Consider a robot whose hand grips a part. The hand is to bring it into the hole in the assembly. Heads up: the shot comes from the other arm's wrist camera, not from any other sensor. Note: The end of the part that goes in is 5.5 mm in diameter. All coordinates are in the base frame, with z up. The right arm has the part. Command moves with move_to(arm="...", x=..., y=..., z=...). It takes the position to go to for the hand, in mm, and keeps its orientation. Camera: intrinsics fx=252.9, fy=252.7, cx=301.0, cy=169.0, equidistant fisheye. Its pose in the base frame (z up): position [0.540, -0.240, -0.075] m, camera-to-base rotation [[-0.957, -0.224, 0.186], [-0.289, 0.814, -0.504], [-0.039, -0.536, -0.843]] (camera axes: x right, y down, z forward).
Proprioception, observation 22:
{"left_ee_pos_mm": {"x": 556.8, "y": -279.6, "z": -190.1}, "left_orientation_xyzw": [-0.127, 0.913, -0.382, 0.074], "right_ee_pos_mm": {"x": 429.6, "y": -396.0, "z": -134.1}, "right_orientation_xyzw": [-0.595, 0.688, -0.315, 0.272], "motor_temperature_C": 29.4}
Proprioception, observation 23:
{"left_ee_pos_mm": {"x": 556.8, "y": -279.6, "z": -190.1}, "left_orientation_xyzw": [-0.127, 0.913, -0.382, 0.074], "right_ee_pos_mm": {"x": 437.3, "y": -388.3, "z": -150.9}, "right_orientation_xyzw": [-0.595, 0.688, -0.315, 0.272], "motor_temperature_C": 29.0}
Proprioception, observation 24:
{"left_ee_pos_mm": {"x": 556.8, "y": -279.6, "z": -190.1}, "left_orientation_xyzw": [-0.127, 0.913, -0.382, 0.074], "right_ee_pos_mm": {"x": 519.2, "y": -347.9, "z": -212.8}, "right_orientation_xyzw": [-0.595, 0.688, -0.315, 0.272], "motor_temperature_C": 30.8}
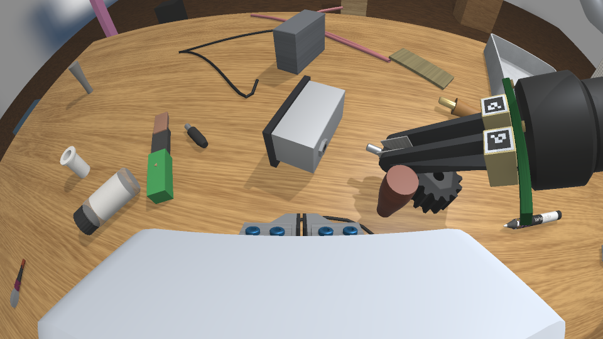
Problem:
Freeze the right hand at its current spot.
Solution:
move_to(arm="right", x=519.2, y=-347.9, z=-212.8)
